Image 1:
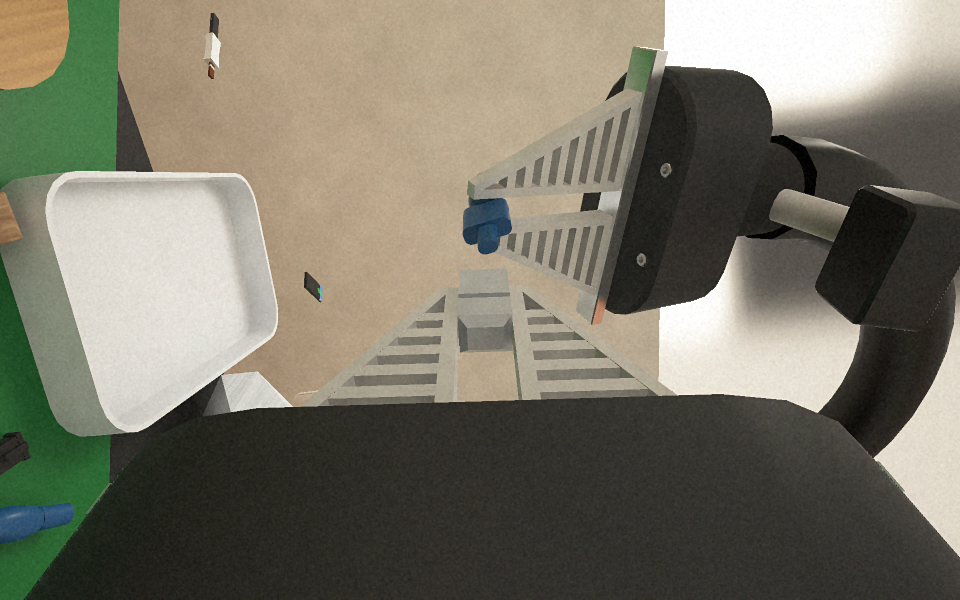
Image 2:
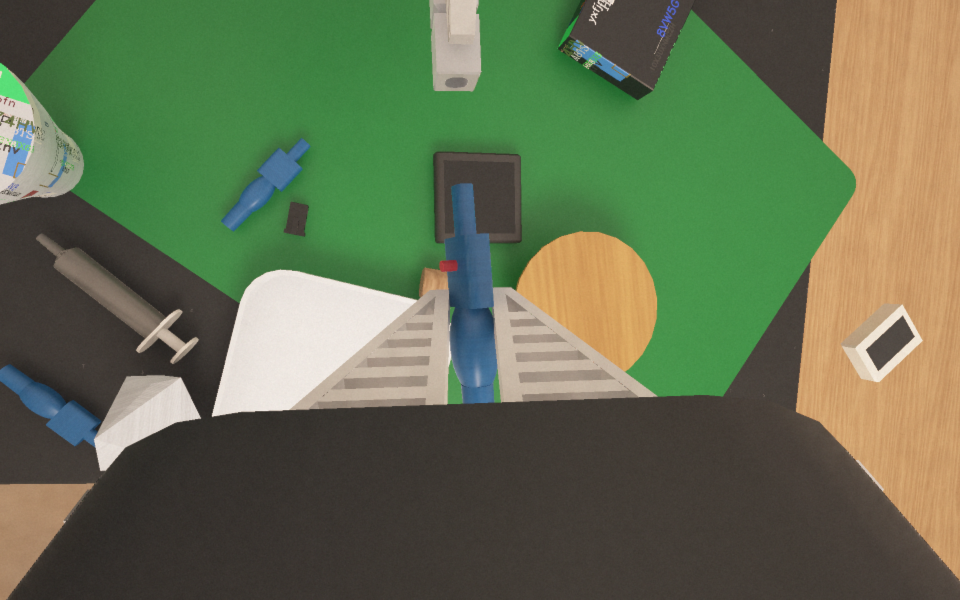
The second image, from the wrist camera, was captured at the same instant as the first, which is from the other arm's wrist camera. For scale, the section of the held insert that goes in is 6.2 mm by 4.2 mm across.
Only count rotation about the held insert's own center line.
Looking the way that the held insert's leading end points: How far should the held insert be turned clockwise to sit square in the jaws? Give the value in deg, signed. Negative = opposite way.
-23

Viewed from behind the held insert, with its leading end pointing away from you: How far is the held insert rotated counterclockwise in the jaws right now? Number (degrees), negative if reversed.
-23

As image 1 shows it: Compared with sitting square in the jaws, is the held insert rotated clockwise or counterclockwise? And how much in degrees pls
counterclockwise, 23 degrees

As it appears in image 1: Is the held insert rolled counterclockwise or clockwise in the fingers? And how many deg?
counterclockwise, 23 degrees
